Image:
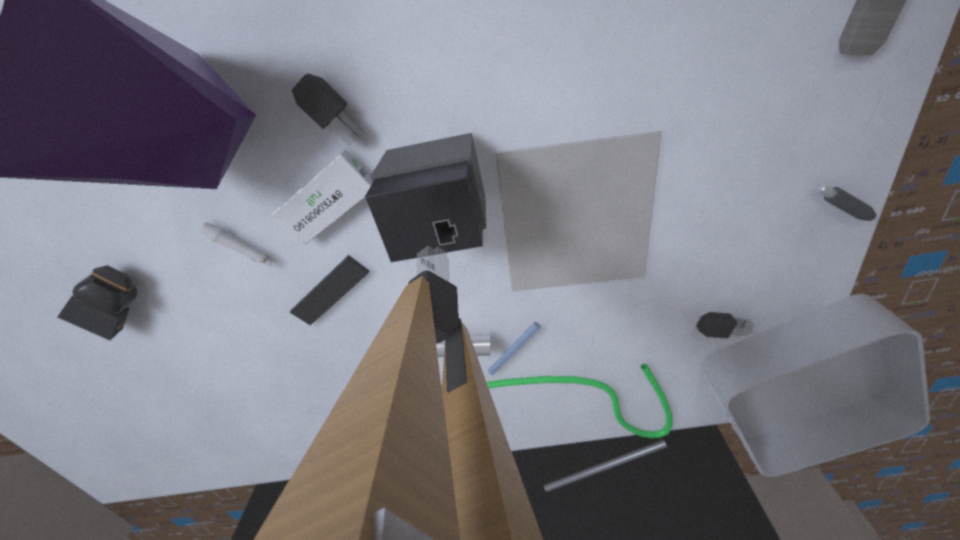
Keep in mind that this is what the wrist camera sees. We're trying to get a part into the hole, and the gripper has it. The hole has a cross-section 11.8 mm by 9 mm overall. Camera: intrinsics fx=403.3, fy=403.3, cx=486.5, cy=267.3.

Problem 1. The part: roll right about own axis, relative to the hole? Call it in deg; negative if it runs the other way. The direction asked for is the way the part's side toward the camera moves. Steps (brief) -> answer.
Across its leading end, its midline runs from (422, 249) to (443, 262)
Matched to the hole, that would run from (429, 246) to (436, 264)
So it's rolled about 32° left
Final answer: -32

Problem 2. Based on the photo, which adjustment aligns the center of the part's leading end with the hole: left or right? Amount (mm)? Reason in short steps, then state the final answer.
Leading end at (433, 255), hole at (444, 232)
Gap along the axis ≈ 26.5 mm
Pushed straight in, it lands at (438, 225)
Its miss has a component of 6.5 px left
Scale that way ≈ 2.14 px/mm
Offset = 6.5 / 2.14 = 3.0 mm
Final answer: right, 3.0 mm

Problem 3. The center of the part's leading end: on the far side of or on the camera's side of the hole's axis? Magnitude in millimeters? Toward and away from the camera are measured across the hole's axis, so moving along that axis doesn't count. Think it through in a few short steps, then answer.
Leading end at (433, 255), hole at (444, 232)
Gap along the axis ≈ 26.5 mm
Pushed straight in, it lands at (438, 225)
Its miss has a component of 5.6 px towards the camera
Scale that way ≈ 1.87 px/mm
Offset = 5.6 / 1.87 = 3.0 mm
Final answer: camera's side, 3.0 mm

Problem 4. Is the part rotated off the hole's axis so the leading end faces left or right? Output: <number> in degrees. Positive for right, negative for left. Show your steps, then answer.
Leading end at (433, 255)
20 mm back along its center line: (433, 294)
If it were straight, that would be at (428, 284)
The difference has a component of 6.9 px right
At about 2.67 px/mm, that's 6.9 / 2.67 = 2.6 mm
Its tail end leans asin(2.6 / 20) = 7° that way, so its leading end points left
Final answer: -7

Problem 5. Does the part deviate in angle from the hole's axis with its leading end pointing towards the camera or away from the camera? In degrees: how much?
towards, 15 degrees

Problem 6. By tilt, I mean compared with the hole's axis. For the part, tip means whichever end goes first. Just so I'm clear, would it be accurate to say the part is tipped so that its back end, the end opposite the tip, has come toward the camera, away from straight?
No
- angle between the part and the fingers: 20 degrees
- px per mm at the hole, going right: 2.1
